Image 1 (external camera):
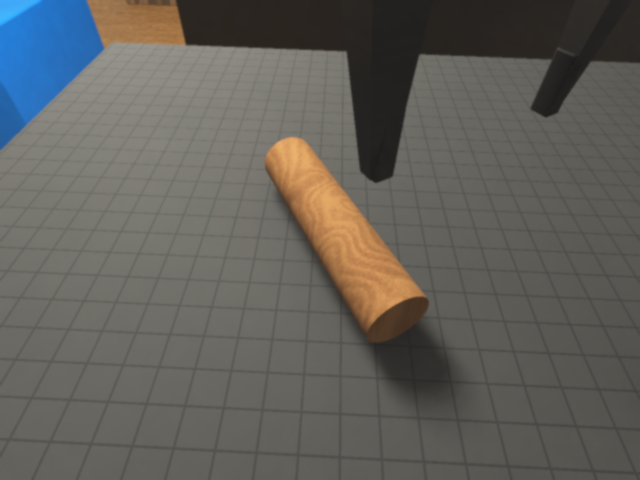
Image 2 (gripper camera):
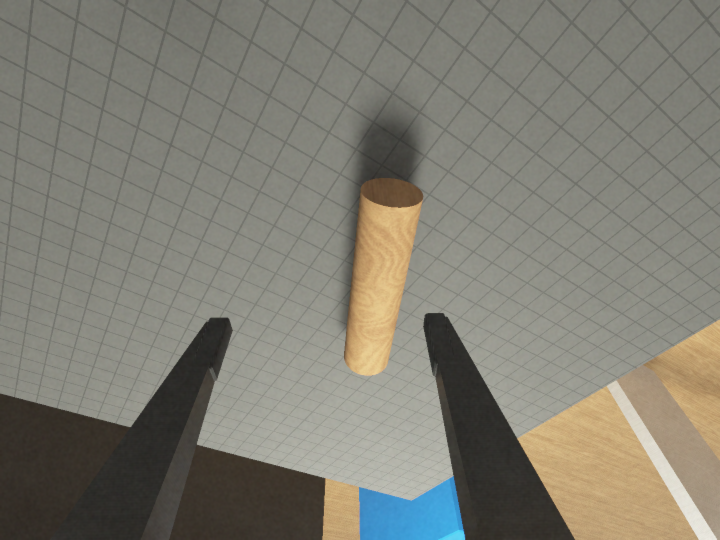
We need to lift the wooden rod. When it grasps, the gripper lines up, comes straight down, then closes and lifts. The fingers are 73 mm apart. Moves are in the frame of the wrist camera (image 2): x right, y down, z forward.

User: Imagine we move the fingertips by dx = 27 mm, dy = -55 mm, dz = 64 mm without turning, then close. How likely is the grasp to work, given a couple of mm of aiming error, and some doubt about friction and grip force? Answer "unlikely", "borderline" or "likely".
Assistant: likely

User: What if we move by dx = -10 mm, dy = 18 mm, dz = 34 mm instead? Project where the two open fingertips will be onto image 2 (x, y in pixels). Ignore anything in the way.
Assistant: (233, 352) and (389, 349)

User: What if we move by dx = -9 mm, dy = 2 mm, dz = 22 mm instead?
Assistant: (227, 322) and (395, 318)

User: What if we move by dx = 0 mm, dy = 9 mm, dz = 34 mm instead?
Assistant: (255, 333) and (411, 329)

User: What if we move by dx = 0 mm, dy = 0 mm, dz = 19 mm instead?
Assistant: (246, 317) and (416, 314)

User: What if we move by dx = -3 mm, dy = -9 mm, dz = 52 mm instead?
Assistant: (258, 291) and (400, 289)

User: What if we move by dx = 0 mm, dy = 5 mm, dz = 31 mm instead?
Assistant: (253, 324) and (412, 321)

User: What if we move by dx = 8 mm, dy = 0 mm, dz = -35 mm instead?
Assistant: (218, 340) and (470, 335)

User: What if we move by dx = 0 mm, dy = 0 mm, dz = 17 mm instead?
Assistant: (244, 318) and (417, 315)
